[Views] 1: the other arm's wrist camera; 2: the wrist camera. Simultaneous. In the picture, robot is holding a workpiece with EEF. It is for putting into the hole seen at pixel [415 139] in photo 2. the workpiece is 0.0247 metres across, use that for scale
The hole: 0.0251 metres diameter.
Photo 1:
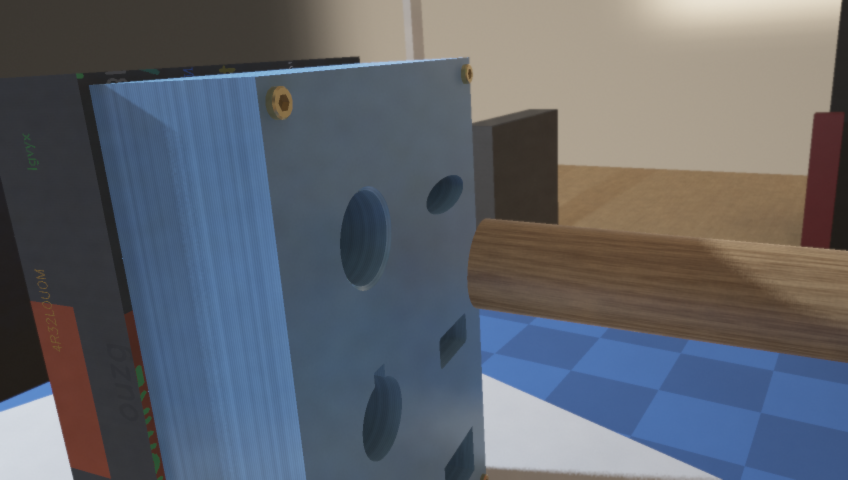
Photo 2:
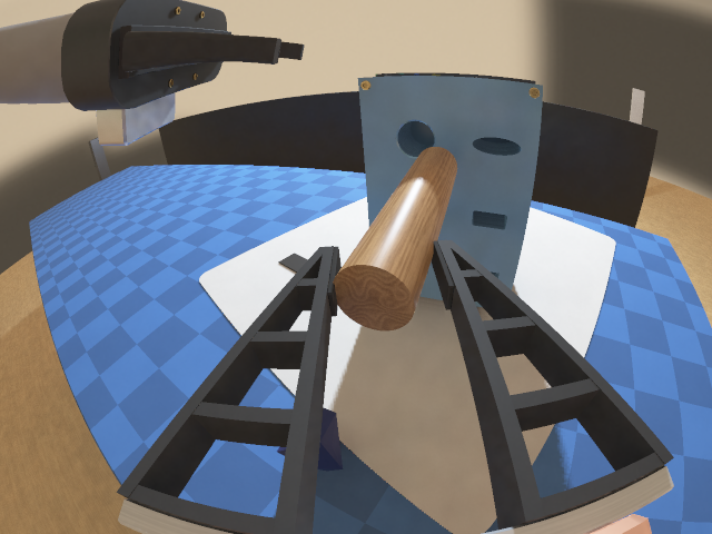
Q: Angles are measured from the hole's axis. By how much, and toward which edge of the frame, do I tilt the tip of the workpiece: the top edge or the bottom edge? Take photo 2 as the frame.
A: 2° toward the bottom edge
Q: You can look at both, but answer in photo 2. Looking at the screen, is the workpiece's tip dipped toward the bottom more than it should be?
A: No
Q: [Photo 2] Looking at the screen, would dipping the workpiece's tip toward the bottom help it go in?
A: Yes
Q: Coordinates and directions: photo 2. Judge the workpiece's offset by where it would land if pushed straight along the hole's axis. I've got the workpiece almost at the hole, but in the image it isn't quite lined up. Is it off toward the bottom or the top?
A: bottom
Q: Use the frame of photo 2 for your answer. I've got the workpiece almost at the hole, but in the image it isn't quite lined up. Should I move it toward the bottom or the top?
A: top
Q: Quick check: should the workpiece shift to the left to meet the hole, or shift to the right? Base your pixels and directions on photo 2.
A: It should shift to the left.
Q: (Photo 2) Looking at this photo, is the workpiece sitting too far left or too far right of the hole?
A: It's sitting too far right.
